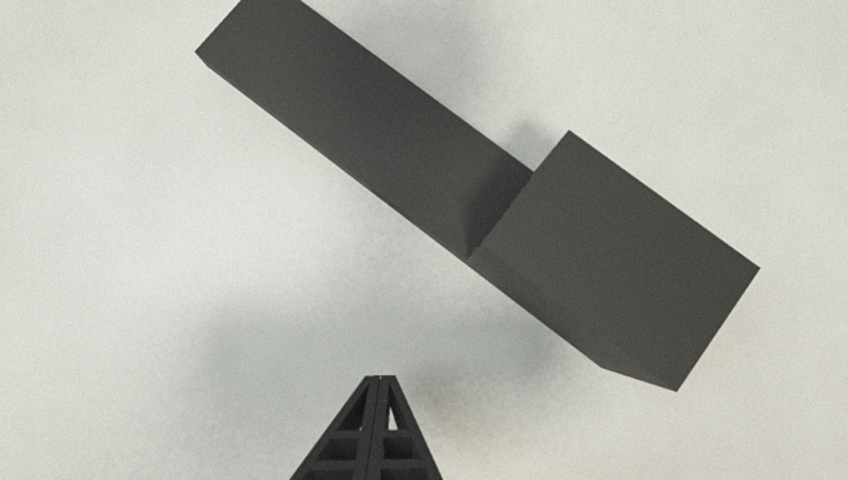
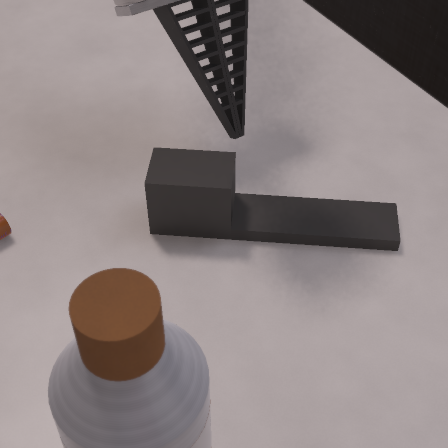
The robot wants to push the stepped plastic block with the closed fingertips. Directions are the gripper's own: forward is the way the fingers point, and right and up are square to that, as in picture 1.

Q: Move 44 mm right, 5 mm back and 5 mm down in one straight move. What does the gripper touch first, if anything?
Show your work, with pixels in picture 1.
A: Path of the gripper's tip: (380, 387) to (562, 414)
Height above the table: 23 mm to 25 mm
Nothing is in the way.
Answer: Nothing

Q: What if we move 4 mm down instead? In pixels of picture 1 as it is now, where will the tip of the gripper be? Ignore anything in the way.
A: (379, 402)

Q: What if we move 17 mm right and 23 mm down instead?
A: (448, 460)

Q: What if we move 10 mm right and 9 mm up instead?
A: (419, 352)

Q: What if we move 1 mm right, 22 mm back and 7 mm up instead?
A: (375, 422)

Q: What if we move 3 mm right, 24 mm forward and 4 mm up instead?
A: (397, 325)
